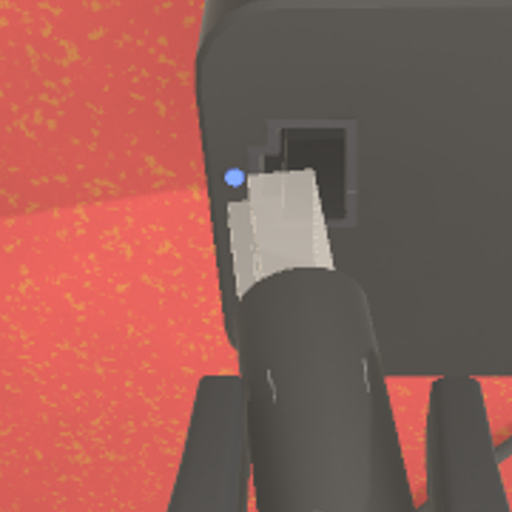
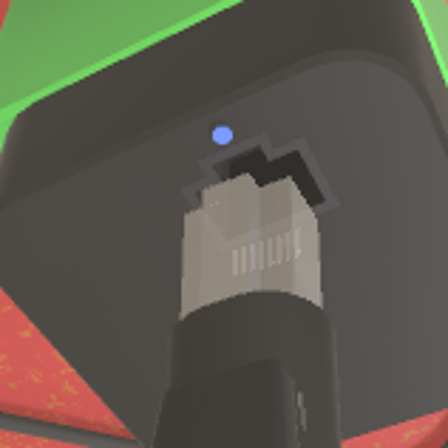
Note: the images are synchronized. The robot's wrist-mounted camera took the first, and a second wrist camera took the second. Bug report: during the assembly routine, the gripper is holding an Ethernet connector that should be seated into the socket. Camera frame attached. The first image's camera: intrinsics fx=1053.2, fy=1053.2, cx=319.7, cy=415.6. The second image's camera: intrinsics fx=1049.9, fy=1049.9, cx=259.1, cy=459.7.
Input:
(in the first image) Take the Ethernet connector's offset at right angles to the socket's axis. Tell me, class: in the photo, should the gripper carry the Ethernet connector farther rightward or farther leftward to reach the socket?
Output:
It should carry it farther rightward.
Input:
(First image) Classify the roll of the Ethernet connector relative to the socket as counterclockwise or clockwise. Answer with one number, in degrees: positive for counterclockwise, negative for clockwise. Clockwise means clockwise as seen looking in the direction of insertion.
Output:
-1
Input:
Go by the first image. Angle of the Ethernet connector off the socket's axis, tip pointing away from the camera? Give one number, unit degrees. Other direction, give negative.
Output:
-2
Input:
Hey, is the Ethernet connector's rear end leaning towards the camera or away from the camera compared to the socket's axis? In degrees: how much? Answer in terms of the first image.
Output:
2° away
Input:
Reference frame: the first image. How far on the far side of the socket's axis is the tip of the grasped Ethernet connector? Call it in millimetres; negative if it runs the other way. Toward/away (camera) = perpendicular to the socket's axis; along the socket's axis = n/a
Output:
-0.5
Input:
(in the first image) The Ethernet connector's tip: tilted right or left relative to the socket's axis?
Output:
left
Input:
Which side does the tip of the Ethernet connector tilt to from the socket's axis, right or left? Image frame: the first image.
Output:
left
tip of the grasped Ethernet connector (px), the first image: (281, 214)
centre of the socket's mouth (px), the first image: (313, 175)
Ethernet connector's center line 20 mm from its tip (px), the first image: (307, 360)
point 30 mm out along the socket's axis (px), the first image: (307, 381)
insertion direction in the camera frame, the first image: [0.02, -0.77, 0.64]
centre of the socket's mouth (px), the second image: (260, 196)
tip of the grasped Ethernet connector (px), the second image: (251, 215)
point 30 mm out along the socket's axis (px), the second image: (255, 402)
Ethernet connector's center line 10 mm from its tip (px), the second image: (251, 293)
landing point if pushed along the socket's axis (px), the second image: (252, 171)
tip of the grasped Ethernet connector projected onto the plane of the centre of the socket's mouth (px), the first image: (284, 170)
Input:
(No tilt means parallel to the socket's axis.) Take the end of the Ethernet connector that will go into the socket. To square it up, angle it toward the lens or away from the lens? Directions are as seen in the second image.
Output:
Away from the lens
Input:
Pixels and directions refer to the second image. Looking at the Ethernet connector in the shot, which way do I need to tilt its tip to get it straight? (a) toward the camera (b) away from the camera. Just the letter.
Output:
b
